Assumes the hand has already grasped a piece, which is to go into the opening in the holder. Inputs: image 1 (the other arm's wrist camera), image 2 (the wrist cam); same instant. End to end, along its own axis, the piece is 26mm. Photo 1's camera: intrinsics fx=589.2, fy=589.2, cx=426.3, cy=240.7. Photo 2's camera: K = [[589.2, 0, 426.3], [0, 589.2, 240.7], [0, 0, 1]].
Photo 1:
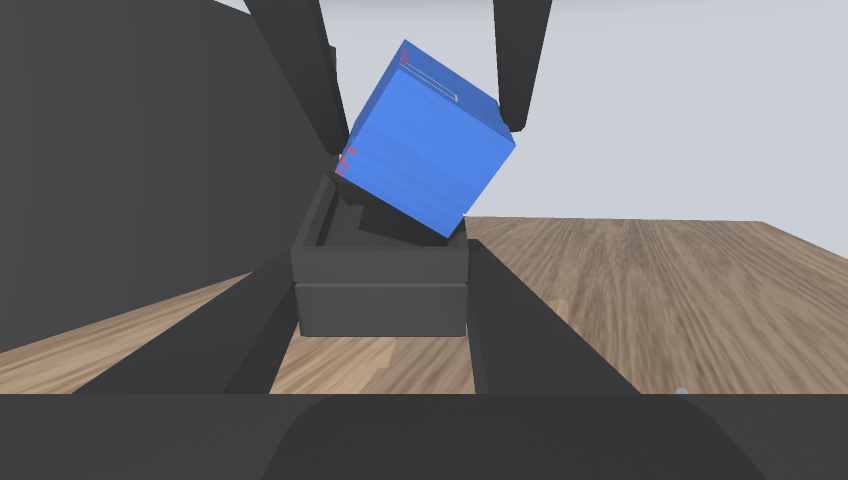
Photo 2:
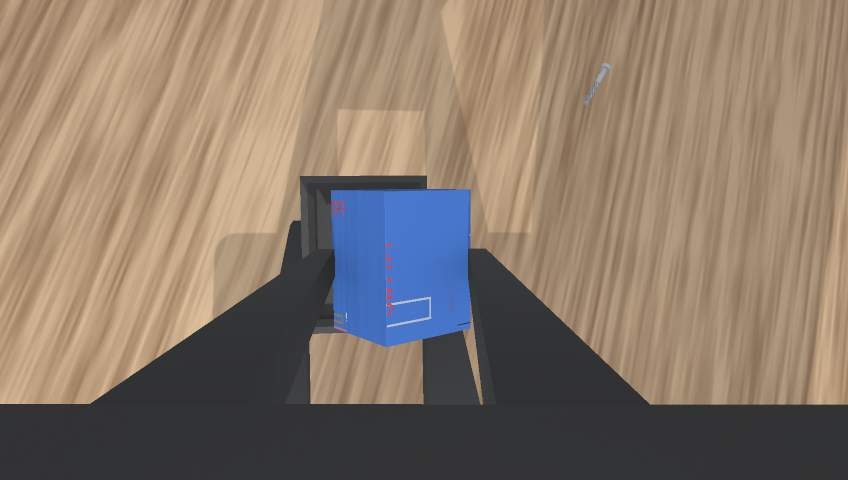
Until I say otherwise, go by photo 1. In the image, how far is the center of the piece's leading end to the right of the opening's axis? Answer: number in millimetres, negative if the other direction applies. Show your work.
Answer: Leading end at (396, 174), opening at (386, 205)
Gap along the axis ≈ 8.1 mm
Pushed straight in, it lands at (397, 204)
Its miss has a component of 11.0 px to the right
Scale that way ≈ 3.89 px/mm
Offset = 11.0 / 3.89 = 2.8 mm
So: 2.8
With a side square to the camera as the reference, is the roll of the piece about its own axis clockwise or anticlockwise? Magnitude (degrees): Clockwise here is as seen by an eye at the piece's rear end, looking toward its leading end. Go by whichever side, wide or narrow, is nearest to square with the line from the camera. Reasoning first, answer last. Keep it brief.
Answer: Across its leading end, its midline runs from (345, 144) to (445, 204)
Square to the camera, that would run from (347, 141) to (444, 207)
So it's rolled about 9° anticlockwise
So: anticlockwise, 9 degrees
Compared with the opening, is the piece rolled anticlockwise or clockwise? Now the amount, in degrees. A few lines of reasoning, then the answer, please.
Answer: Across its leading end, its midline runs from (345, 144) to (445, 204)
Matched to the opening, that would run from (345, 144) to (445, 204)
So it's rolled about 0°
So: 0 degrees
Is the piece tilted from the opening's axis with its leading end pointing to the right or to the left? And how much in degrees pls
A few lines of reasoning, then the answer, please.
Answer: Leading end at (396, 174)
20 mm back along its center line: (440, 108)
If it were straight, that would be at (394, 95)
The difference has a component of 45.6 px to the right
At about 4.21 px/mm, that's 45.6 / 4.21 = 10.8 mm
Its rear end leans asin(10.8 / 20) = 33° that way, so its leading end points to the left
So: left, 33 degrees
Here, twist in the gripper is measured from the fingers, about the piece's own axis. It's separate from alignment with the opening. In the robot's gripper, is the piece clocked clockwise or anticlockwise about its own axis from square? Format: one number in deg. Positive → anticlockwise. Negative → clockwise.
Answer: 0
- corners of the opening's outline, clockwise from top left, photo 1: (337, 176), (444, 176), (449, 242), (312, 242)
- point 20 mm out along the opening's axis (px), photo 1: (383, 129)
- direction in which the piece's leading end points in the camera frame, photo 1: [-0.54, 0.75, 0.38]
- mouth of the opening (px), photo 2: (365, 254)
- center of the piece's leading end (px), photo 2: (375, 255)
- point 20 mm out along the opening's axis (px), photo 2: (366, 263)
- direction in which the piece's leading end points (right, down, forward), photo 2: [-0.64, -0.07, 0.77]
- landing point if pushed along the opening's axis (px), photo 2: (374, 252)
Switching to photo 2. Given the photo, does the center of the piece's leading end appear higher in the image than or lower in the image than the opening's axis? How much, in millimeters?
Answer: higher, 0.8 mm
